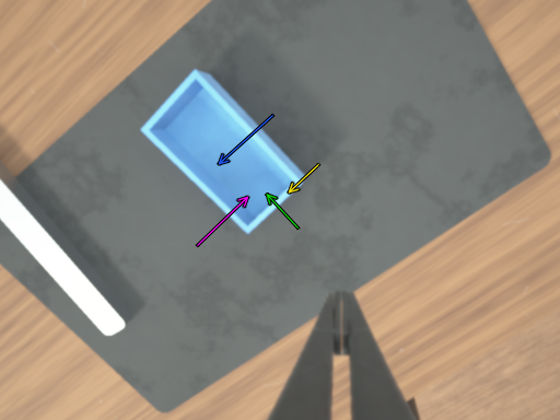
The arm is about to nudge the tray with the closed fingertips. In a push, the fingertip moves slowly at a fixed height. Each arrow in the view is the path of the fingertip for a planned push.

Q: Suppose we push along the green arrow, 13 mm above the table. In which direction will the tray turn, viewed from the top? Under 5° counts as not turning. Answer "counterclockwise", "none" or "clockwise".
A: none
